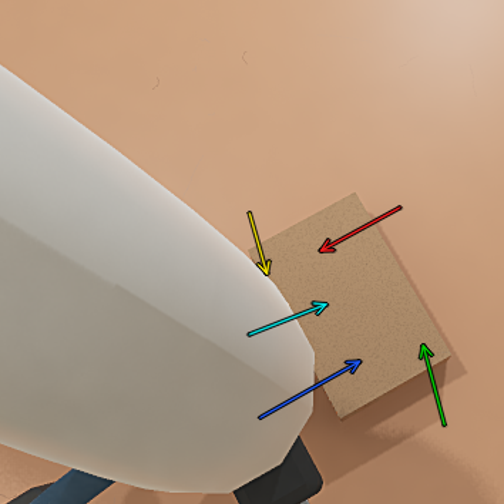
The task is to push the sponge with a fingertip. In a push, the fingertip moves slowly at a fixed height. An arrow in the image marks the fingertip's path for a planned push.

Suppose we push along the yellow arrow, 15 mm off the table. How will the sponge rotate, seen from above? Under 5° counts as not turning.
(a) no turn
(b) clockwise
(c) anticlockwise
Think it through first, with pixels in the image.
The push goes from [249, 212] to [266, 273].
In the image, it goes mostly down.
The center of mass is at [348, 306].
The push's line passes left of the center of mass.
Pushing down, left of the center of mass, turns it counterclockwise.
Answer: c
